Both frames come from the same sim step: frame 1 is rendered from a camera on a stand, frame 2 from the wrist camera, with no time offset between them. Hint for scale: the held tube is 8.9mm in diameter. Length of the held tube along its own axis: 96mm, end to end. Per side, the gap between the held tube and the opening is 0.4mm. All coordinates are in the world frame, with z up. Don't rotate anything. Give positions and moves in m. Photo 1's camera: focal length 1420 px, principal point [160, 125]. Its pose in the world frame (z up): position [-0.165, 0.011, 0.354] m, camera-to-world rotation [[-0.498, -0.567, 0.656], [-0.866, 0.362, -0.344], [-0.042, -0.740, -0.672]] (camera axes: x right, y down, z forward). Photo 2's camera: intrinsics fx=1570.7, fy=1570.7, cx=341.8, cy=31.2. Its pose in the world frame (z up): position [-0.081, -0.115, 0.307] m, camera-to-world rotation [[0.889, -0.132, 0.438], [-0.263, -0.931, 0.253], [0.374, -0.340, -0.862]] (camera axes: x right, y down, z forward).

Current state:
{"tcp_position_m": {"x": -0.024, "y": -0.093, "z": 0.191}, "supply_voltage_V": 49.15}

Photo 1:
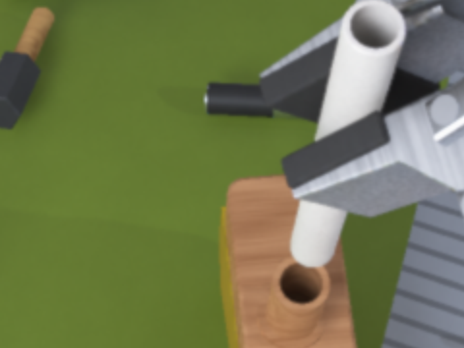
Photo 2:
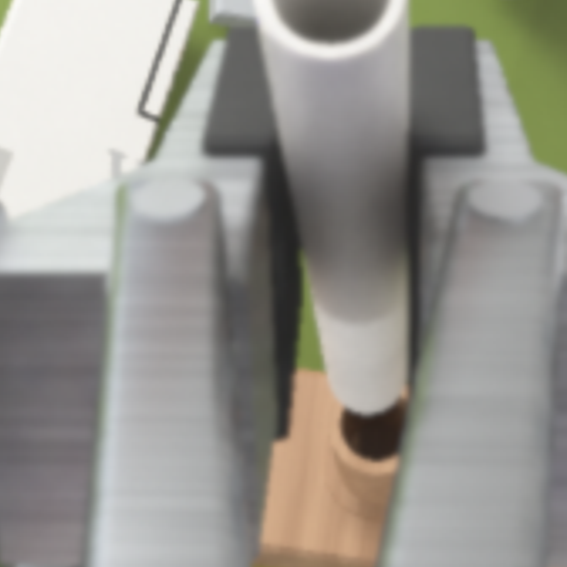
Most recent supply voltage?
49.15 V
